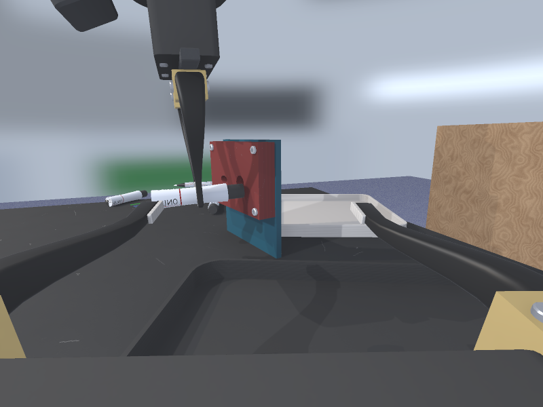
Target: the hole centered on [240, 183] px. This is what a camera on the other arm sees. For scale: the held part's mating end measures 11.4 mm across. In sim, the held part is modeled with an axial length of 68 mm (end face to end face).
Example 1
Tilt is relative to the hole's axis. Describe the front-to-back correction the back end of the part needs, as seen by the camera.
Leaning toward the camera

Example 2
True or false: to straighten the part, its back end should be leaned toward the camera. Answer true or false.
true

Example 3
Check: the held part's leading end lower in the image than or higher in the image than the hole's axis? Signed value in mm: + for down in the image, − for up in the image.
+6

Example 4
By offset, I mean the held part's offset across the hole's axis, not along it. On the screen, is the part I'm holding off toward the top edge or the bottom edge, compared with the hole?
bottom

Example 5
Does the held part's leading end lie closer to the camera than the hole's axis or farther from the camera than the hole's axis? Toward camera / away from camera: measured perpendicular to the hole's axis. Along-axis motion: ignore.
closer

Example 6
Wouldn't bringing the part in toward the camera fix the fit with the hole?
No

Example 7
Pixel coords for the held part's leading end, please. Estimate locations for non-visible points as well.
(243, 190)

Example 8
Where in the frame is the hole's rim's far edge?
(236, 183)

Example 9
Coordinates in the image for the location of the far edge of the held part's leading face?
(241, 190)

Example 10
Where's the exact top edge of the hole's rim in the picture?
(239, 175)

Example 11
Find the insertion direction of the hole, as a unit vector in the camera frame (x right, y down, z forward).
[0.82, -0.14, 0.55]

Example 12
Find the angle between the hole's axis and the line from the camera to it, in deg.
62°

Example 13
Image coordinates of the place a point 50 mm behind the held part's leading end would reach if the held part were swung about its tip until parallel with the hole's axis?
(181, 198)

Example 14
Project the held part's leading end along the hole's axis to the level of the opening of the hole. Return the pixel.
(246, 190)
